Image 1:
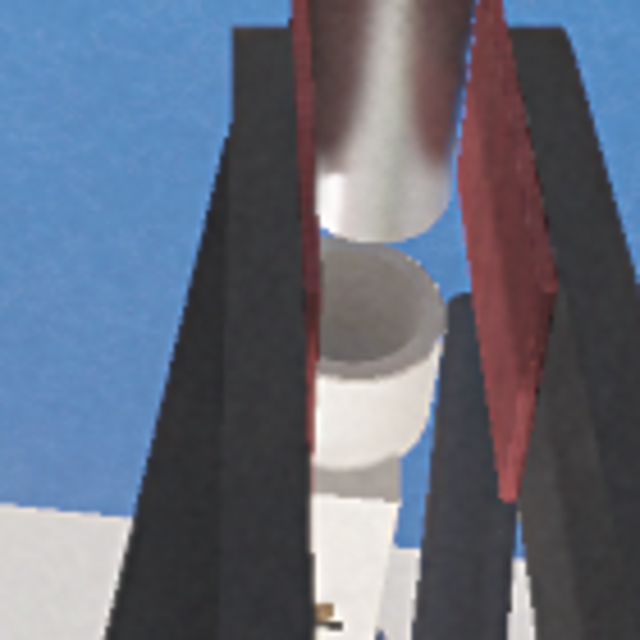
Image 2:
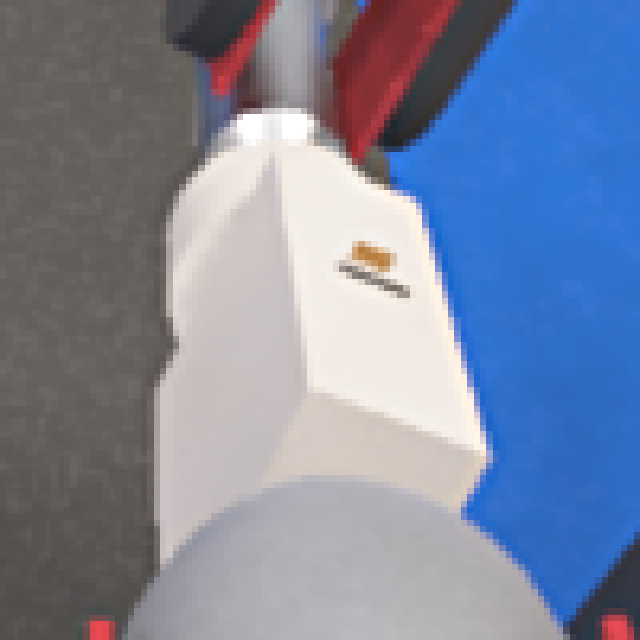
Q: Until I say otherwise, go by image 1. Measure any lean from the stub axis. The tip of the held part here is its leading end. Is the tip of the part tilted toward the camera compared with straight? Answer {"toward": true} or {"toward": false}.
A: {"toward": false}

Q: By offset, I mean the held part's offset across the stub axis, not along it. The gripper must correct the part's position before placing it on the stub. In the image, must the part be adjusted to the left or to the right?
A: To the right

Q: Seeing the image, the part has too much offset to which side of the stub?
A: The left

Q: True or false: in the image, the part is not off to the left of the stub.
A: False

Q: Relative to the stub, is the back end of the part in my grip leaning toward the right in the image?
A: No

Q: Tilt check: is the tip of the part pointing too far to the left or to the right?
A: right

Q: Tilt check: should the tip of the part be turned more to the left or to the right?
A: left

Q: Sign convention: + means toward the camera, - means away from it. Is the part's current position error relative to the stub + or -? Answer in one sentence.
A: The error is +.
